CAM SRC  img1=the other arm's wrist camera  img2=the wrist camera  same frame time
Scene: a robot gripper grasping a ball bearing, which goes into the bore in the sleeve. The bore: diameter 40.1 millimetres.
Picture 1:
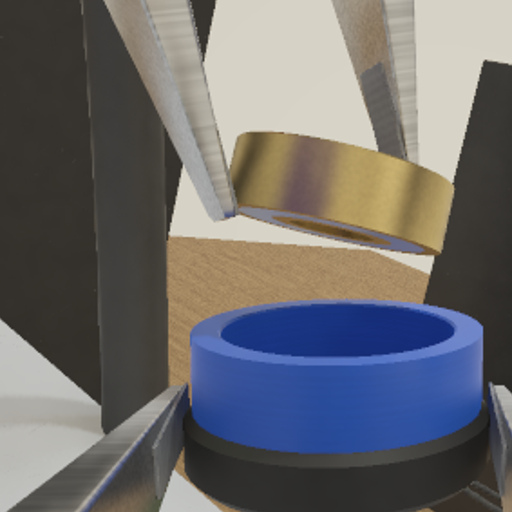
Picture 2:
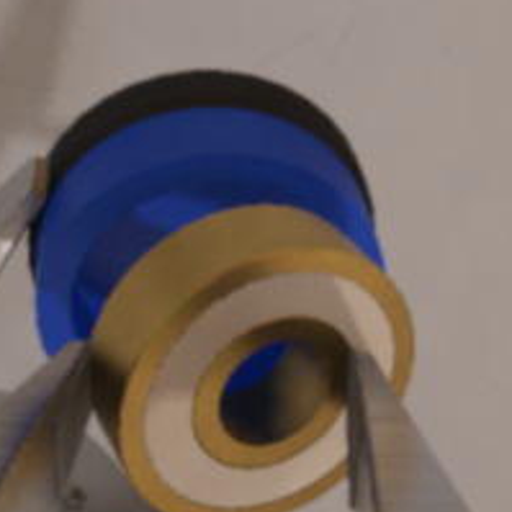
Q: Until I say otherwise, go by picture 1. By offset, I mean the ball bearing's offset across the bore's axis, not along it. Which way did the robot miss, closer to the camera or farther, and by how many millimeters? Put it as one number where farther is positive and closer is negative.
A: +5.7 mm
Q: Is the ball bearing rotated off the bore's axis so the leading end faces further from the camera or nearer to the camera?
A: nearer
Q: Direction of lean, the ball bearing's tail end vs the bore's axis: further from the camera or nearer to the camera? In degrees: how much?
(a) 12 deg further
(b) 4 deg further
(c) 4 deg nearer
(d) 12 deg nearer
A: a
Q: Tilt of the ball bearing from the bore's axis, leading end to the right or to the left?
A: left
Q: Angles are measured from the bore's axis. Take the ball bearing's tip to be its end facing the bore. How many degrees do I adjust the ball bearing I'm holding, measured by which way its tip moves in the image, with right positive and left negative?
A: 13°
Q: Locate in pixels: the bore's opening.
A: (339, 326)
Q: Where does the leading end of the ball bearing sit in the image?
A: (332, 230)
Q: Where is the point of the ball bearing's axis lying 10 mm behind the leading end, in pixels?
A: (344, 176)
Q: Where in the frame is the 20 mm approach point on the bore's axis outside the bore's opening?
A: (339, 212)
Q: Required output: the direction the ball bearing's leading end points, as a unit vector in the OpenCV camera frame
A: [-0.21, 0.97, -0.10]
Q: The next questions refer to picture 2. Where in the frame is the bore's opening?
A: (216, 304)
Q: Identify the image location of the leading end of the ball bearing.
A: (237, 343)
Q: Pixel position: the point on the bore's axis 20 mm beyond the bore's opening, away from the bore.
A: (231, 397)
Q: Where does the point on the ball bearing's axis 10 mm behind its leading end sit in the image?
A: (268, 384)
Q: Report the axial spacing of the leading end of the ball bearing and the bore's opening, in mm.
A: 16.1 mm
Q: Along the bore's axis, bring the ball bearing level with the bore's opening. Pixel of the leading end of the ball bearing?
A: (224, 271)
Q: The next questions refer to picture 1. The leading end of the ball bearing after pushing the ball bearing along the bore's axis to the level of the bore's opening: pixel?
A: (332, 319)
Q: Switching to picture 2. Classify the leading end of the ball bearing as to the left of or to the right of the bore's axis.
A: right
